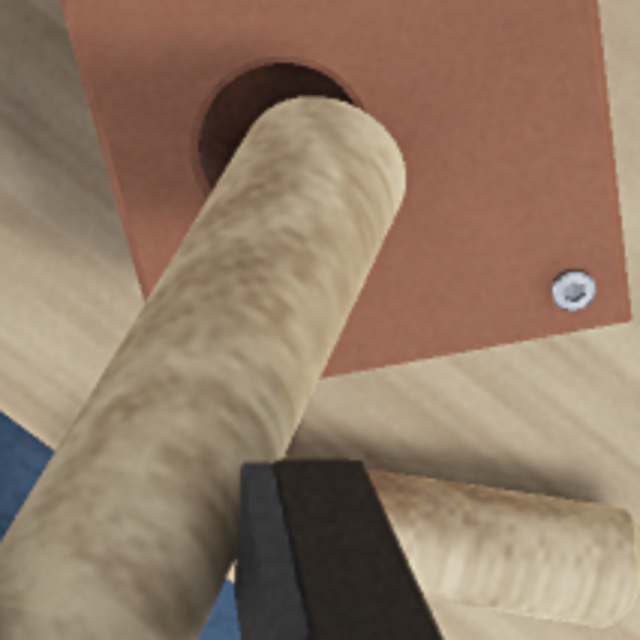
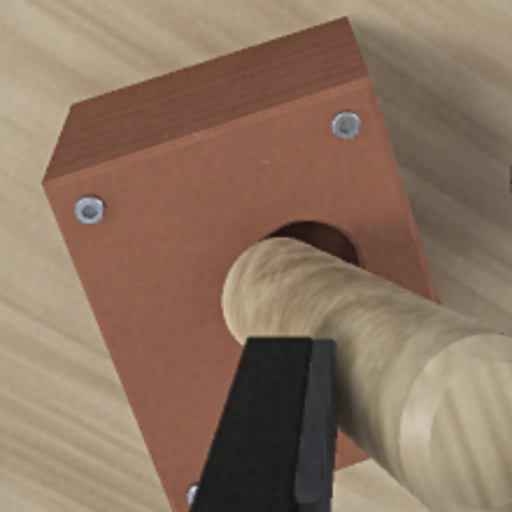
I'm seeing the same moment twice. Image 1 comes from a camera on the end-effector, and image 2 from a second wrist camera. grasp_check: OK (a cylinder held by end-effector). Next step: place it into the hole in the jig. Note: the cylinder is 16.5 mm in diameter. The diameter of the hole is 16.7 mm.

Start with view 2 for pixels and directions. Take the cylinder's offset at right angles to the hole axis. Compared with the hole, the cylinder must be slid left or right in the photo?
Right

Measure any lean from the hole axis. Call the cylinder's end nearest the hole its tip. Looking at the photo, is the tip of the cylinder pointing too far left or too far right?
It's pointing too far left.

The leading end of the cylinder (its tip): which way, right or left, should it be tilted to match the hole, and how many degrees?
Right, 16.0°

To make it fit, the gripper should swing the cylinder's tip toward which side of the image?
Right

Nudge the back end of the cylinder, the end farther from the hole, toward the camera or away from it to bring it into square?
Away from it

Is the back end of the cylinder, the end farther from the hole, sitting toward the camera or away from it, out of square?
Toward the camera

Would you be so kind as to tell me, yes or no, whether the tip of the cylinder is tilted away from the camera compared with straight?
Yes
